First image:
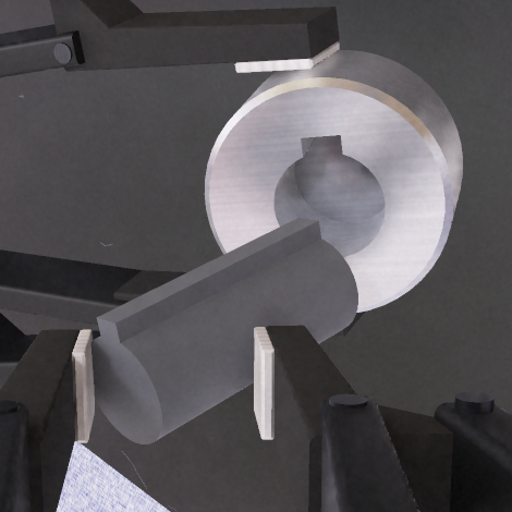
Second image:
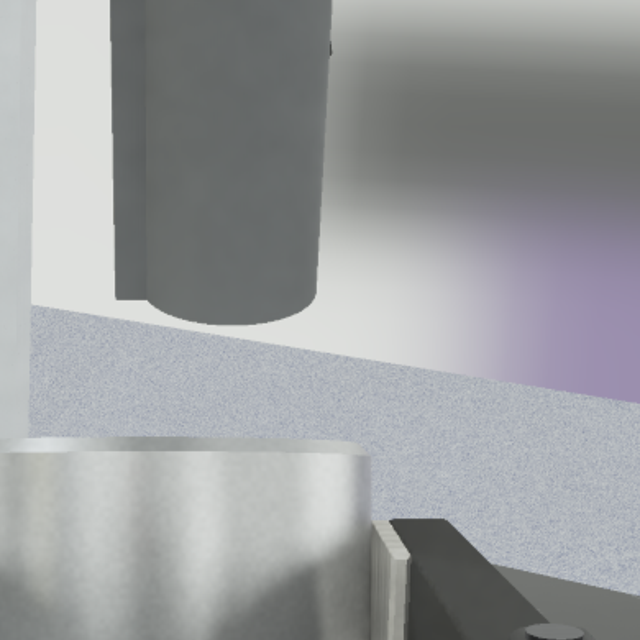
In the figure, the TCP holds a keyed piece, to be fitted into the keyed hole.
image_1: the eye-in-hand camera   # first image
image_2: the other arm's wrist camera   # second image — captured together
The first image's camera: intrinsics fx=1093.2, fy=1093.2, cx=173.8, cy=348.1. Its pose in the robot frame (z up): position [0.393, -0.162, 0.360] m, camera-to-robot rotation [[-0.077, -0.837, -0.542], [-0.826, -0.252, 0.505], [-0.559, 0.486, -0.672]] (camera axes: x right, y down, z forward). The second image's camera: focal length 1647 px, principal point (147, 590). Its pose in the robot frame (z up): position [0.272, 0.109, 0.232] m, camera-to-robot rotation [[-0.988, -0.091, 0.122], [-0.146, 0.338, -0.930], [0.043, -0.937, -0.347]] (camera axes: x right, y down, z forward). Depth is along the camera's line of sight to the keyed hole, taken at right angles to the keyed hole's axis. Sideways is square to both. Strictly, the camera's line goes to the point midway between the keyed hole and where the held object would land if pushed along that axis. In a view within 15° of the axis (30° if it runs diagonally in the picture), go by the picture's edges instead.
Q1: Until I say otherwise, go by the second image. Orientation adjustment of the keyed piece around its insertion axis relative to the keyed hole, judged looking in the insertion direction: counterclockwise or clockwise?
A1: clockwise
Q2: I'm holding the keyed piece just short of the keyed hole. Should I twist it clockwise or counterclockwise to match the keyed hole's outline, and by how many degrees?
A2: Clockwise, 2 degrees.
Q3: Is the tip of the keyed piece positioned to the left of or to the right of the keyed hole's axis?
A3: right
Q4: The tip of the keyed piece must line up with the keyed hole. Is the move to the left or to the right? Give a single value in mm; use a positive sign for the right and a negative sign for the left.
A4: -8.9
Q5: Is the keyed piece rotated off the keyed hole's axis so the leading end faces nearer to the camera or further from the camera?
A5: further
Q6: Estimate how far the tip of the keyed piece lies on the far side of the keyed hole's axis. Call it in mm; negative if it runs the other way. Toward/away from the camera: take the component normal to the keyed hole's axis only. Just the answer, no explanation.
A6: 0.5
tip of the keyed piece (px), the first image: (318, 283)
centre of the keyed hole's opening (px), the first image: (328, 206)
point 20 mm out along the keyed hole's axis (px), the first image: (308, 245)
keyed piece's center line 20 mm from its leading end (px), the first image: (243, 324)
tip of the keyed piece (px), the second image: (229, 289)
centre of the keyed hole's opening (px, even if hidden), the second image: (151, 444)
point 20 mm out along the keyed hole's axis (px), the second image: (151, 267)
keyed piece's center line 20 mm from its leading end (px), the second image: (233, 114)
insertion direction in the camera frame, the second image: [0.00, 1.00, 0.06]
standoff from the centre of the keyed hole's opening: 17.6 mm
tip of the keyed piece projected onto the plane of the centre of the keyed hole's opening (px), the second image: (229, 445)
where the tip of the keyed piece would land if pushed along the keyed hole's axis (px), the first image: (335, 247)
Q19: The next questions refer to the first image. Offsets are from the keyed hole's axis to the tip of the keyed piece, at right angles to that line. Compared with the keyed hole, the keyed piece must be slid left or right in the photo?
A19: Left
